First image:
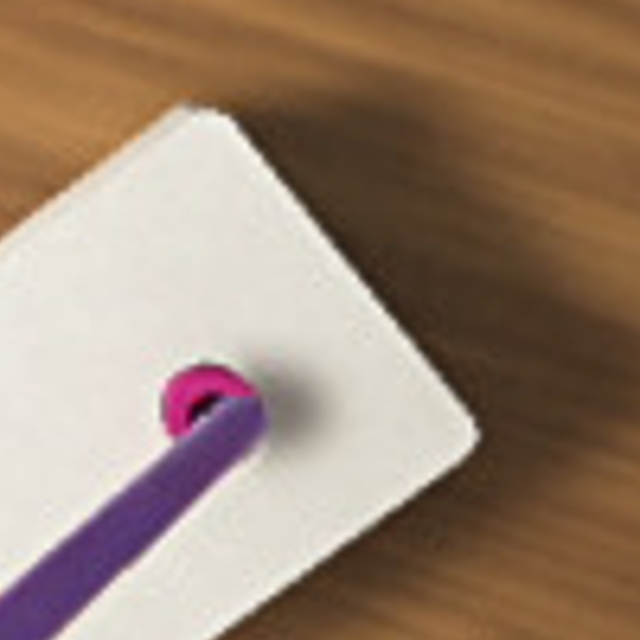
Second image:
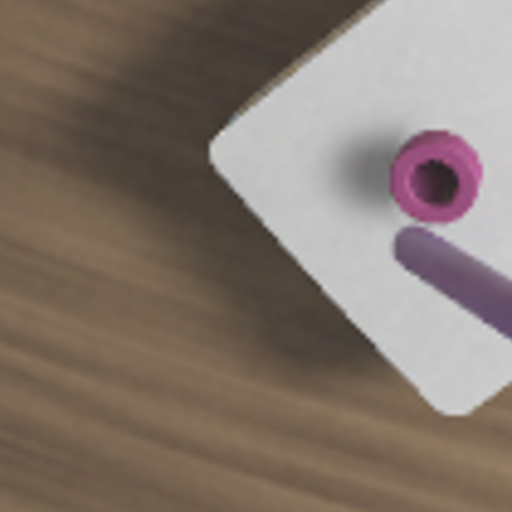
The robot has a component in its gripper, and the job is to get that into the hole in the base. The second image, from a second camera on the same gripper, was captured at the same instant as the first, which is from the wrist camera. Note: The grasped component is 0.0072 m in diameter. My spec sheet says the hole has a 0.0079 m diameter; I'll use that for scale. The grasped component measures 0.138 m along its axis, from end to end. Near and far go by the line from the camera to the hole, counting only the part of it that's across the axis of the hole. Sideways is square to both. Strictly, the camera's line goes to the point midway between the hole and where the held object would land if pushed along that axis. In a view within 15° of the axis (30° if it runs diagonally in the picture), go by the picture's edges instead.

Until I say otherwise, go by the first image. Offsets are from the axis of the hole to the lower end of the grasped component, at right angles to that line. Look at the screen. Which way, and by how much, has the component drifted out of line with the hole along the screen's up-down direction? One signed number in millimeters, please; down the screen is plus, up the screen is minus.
-4 mm
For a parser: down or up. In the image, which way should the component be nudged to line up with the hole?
down
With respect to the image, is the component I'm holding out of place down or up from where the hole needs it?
up
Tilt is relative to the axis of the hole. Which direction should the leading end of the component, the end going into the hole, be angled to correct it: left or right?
left
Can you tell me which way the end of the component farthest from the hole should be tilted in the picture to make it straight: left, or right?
Right
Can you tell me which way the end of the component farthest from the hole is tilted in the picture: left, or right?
Left
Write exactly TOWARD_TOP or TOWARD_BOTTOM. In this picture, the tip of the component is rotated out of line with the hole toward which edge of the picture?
TOWARD_TOP
